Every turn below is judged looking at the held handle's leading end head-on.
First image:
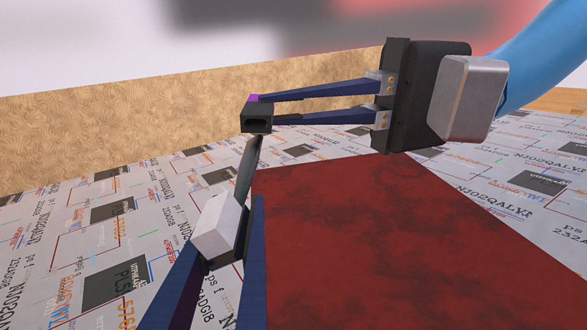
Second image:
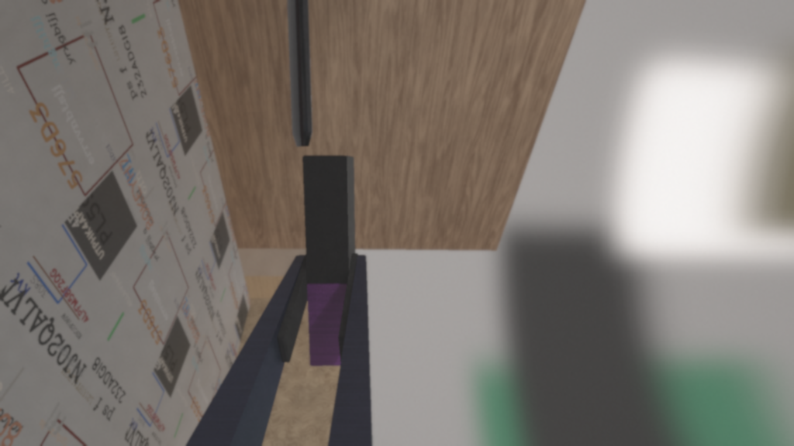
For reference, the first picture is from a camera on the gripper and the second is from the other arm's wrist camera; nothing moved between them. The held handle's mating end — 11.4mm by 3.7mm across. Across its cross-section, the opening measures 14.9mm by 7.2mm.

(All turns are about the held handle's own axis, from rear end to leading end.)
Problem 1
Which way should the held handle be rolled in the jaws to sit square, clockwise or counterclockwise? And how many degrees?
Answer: Counterclockwise, 28.4 degrees
